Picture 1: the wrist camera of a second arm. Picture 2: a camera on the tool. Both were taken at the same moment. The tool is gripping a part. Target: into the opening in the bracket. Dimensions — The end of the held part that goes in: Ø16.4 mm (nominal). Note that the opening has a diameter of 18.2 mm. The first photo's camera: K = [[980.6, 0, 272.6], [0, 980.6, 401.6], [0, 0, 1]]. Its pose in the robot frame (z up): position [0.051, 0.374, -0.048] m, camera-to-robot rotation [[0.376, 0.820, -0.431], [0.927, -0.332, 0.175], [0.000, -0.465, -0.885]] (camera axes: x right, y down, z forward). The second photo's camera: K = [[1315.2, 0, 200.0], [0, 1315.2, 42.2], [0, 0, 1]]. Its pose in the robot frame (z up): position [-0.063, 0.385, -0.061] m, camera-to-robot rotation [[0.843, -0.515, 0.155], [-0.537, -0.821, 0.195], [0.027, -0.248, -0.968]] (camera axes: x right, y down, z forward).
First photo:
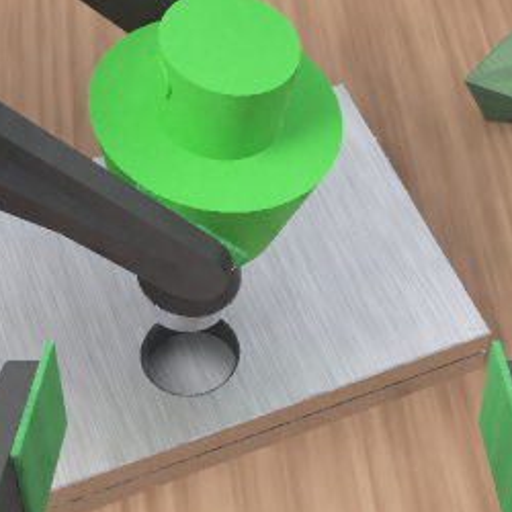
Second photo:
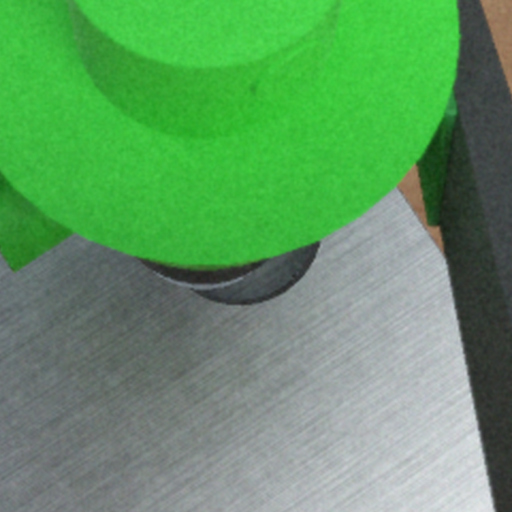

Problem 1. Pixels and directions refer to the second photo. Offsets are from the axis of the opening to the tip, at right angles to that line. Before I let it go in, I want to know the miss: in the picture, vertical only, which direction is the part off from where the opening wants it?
Down

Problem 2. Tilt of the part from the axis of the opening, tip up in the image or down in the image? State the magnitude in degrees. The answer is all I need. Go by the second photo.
10 deg down

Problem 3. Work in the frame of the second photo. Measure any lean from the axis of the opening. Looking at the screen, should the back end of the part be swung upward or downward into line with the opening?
downward

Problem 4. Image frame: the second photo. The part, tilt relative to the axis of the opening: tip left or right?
Right

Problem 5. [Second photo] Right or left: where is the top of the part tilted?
left

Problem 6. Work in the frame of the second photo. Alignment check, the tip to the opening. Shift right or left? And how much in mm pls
5 mm right

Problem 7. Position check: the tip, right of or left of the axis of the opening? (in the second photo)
Left
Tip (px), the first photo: (185, 296)
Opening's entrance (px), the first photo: (190, 352)
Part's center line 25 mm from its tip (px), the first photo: (199, 212)
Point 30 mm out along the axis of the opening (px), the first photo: (176, 261)
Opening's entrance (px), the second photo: (239, 219)
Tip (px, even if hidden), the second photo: (203, 214)
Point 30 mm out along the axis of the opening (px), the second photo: (256, 181)
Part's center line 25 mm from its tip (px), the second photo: (203, 131)
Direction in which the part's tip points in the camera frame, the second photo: [0.00, 0.41, 0.91]
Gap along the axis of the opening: 13 mm
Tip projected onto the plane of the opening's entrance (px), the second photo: (200, 228)
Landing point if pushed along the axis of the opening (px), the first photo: (190, 332)
